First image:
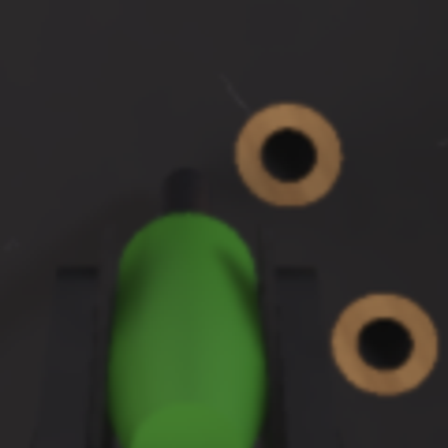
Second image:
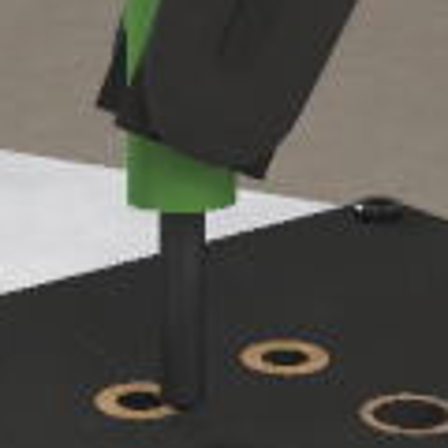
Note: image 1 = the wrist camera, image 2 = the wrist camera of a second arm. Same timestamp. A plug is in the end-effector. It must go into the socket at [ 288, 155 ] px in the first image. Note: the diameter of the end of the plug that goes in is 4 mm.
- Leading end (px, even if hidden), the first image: (186, 190)
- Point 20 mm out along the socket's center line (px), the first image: (274, 243)
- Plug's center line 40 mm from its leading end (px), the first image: (187, 437)
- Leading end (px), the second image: (182, 405)
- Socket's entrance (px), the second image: (140, 400)
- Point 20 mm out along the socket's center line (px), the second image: (140, 189)
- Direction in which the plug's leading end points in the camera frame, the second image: [0.02, 0.96, 0.28]
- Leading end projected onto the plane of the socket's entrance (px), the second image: (182, 433)
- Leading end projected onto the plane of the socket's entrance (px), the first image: (189, 179)
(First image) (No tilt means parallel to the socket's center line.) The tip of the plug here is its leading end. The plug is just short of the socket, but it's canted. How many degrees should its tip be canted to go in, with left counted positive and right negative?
-6°
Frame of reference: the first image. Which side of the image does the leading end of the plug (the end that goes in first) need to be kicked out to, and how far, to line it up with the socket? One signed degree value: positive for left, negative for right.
-6°
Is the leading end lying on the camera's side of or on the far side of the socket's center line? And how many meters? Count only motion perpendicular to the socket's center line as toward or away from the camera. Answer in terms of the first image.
Far side, 0.0040 m
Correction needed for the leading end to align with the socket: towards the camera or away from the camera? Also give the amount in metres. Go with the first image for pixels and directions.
Towards, 0.0040 m
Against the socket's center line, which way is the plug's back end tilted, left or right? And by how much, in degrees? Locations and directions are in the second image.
0 degrees
